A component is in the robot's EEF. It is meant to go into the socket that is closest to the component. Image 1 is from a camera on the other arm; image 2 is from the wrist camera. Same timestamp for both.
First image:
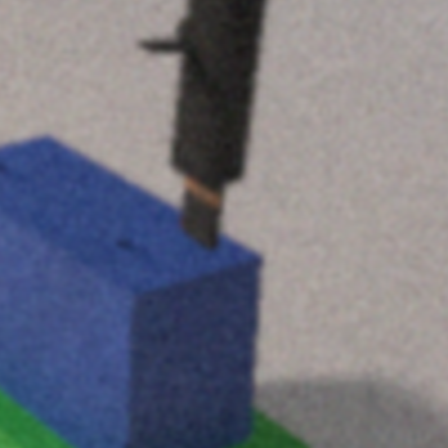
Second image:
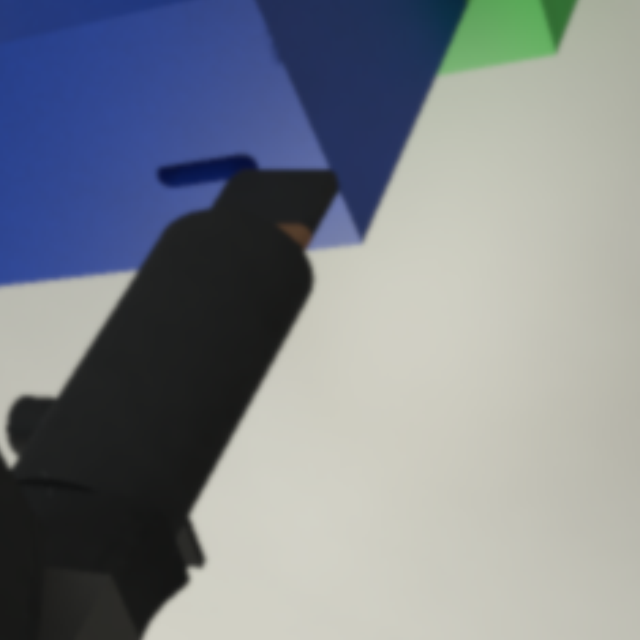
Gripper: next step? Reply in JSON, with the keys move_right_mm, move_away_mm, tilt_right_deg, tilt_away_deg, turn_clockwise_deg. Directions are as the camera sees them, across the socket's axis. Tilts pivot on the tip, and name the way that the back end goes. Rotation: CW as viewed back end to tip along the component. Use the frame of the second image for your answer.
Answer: {"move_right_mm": -6.9, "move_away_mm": 10.8, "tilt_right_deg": 4, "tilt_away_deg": 3, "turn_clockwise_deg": -8}
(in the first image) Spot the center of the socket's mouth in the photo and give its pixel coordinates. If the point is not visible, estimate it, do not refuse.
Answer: [139, 252]
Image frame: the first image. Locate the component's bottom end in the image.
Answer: [198, 240]
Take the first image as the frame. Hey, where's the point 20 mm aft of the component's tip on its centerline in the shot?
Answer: [211, 126]
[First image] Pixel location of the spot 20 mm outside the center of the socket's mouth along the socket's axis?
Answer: [143, 144]
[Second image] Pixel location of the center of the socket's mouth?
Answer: [206, 171]
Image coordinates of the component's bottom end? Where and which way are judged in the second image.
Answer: [286, 178]
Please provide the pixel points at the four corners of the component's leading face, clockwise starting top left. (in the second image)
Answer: [235, 169], [334, 168], [339, 187], [241, 188]
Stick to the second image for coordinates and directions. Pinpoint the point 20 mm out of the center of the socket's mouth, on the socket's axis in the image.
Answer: [130, 319]
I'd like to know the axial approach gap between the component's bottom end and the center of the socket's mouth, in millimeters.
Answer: 6.5
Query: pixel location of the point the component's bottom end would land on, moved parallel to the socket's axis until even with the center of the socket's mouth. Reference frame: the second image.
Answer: [310, 129]
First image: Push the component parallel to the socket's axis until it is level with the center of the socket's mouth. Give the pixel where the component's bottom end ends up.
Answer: [196, 275]
